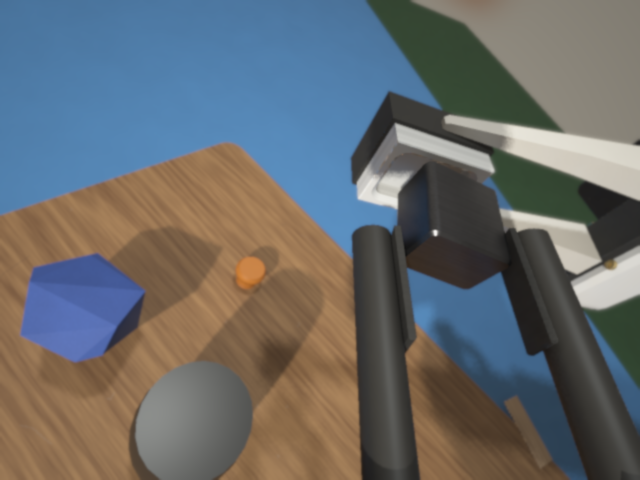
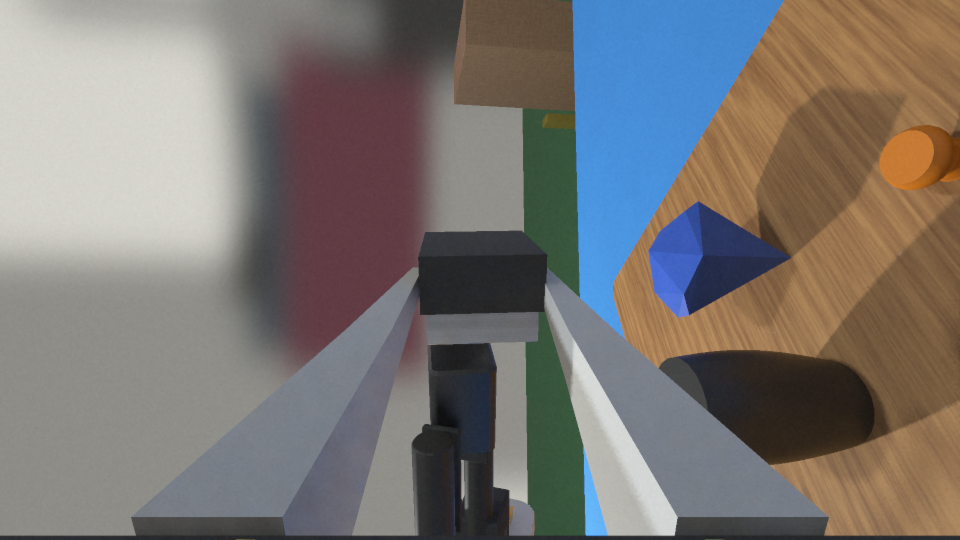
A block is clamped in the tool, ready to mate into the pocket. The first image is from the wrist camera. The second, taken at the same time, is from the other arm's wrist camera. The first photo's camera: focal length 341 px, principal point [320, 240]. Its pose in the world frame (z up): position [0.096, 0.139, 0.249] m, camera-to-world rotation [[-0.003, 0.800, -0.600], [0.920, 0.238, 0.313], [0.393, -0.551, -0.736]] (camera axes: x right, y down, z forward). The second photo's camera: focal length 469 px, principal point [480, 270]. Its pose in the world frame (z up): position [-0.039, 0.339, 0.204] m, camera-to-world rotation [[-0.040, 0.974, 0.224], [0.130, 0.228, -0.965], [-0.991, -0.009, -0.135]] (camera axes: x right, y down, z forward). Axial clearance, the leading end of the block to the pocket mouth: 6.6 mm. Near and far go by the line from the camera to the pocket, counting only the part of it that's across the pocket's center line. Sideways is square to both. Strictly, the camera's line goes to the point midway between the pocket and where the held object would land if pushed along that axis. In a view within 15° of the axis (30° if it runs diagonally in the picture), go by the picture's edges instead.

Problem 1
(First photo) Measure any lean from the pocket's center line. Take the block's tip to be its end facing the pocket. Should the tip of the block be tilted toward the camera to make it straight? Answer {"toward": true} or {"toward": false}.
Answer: {"toward": true}

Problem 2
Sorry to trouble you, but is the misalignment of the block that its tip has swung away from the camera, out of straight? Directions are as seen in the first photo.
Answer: Yes

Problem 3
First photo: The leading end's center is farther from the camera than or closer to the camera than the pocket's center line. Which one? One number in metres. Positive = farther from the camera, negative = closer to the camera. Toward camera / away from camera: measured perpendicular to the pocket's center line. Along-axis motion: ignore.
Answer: -0.002

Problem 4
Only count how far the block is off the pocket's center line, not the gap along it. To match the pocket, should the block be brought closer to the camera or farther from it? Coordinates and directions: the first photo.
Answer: Farther

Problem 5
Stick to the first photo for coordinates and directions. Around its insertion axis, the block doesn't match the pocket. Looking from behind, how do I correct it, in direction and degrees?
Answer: Counter-clockwise by 3°

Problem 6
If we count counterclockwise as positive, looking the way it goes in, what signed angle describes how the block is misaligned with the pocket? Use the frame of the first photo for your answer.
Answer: -3°

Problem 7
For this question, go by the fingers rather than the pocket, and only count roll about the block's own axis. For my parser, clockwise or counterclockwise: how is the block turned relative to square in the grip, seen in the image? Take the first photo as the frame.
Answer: clockwise

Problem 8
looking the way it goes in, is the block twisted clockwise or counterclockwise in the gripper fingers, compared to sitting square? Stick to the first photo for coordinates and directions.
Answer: clockwise
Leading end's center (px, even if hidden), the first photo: [445, 192]
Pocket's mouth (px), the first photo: [422, 186]
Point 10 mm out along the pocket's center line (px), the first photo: [427, 208]
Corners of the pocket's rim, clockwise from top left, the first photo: [402, 154], [476, 177], [439, 213], [372, 195]
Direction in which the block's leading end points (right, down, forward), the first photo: [0.15, -0.79, 0.60]
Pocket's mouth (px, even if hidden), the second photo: [478, 320]
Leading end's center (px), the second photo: [459, 346]
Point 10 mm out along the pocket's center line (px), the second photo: [478, 351]
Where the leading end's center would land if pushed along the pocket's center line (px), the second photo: [459, 324]
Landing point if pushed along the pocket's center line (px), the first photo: [441, 178]

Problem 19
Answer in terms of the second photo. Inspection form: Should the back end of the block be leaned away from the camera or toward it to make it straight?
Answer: The back end should be leaned 8° toward the camera.

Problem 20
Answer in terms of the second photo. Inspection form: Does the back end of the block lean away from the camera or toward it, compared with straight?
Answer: The back end leans 8° away from the camera.
